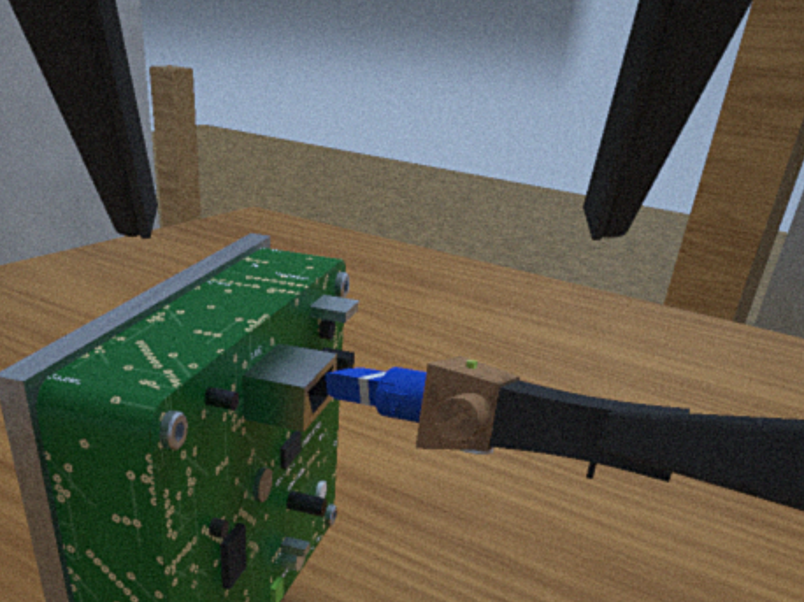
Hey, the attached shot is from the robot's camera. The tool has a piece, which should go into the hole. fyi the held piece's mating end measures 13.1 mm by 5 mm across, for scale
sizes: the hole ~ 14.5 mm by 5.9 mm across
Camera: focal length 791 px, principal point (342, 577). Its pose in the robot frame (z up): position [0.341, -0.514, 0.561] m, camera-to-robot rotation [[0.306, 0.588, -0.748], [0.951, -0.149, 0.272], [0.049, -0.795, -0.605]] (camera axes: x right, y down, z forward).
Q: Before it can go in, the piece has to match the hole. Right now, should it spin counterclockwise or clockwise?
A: counterclockwise
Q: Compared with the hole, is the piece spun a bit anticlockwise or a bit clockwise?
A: clockwise
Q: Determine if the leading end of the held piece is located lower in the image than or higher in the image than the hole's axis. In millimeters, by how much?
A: Higher, 2 mm
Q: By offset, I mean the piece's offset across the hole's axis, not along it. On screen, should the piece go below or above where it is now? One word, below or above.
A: below
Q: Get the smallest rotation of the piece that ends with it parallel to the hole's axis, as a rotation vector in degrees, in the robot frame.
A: [-3, 2, 7]
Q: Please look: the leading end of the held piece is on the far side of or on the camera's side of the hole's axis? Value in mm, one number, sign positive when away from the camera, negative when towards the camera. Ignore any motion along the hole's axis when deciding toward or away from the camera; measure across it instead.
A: 1
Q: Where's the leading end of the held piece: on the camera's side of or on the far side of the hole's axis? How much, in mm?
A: Far side, 1 mm
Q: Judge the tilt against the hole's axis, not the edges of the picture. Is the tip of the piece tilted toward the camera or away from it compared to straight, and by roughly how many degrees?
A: Away from the camera, 8°
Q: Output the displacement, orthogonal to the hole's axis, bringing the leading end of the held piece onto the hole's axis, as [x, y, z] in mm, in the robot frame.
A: [1.2, -0.9, -1.9]
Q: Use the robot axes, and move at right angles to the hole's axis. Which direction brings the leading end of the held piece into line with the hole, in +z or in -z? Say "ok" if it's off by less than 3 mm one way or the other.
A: ok
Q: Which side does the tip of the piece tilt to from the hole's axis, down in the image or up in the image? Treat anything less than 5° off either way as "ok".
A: ok
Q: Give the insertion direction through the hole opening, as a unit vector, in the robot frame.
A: [-0.60, -0.80, 0.00]
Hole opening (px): (320, 391)
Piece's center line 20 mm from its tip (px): (435, 399)
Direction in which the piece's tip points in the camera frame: [-0.90, -0.25, 0.36]
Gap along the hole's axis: 3 mm
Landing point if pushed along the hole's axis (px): (323, 379)
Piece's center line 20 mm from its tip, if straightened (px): (438, 401)
